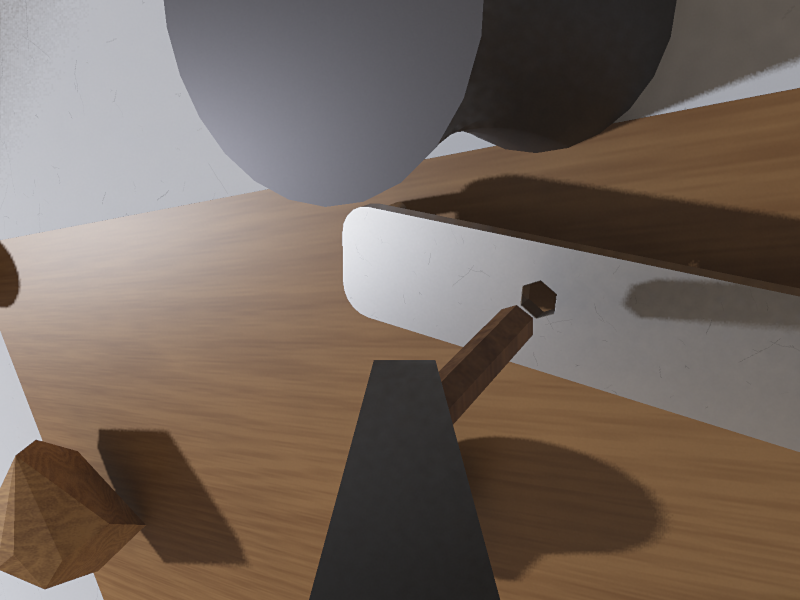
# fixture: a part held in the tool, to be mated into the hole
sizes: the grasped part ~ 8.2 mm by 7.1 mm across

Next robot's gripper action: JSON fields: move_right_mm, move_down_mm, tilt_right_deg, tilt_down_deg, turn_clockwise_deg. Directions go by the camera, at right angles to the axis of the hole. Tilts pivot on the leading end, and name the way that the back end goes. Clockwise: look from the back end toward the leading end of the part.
{"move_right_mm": -0.6, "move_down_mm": -0.3, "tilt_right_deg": 3, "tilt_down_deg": -10, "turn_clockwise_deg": 2}
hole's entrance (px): (538, 299)
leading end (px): (517, 321)
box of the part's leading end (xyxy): [501, 305, 533, 338]
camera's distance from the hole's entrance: 14.4 cm
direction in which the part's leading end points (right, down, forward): [0.58, -0.46, 0.67]
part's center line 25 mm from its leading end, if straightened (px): (458, 372)
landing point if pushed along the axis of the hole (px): (540, 301)
